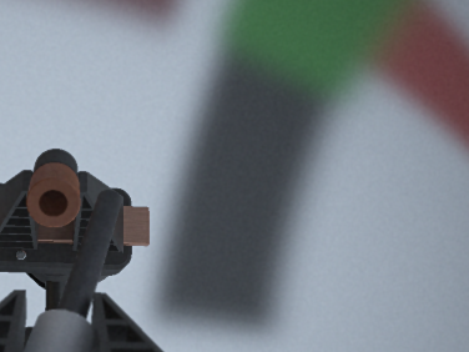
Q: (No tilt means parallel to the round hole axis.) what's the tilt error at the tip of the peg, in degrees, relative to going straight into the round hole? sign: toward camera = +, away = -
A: +15°

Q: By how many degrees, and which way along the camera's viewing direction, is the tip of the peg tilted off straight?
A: 15° toward the camera

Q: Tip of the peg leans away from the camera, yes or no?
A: No

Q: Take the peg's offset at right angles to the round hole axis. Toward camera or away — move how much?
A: 1 mm away from the camera.

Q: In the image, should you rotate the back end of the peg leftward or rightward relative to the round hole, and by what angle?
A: Rightward, 17°

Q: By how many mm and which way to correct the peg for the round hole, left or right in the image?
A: 18 mm left

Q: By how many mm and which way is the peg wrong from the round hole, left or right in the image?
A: 18 mm right
